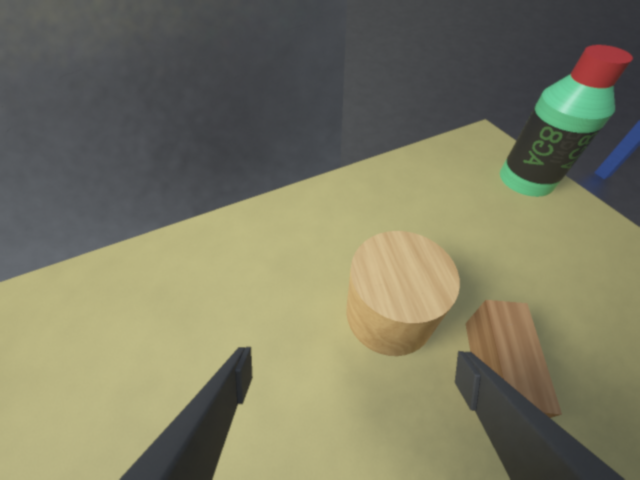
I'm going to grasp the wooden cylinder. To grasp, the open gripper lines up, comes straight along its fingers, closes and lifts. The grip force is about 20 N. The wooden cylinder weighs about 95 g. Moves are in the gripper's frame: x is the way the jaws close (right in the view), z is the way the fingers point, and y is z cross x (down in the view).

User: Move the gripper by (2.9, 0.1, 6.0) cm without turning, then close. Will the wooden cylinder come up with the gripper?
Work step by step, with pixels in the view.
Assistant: Open fingertips: (324, 304) and (466, 307)
Their height above the table: 3.8 cm
Way in: clear.
The fingers overlap it by 2.3 cm from their tips.
Width at the pads: 5.7 cm
Once gripped, the pads press on it about 20° from head-on.
Weight: about 95 g
Center of mass: (396, 294)
The pads can hold that.
Answer: Yes

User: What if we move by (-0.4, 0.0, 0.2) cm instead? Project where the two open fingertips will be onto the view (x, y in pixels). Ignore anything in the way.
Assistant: (244, 358) and (444, 363)

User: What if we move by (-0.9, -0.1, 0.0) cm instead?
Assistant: (230, 359) and (433, 363)
